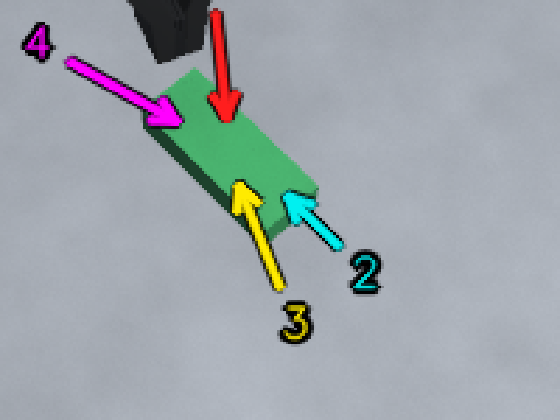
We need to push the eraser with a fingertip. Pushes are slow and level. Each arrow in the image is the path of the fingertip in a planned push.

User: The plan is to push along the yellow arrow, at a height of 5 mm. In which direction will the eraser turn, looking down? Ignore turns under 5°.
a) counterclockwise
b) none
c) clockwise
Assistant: b
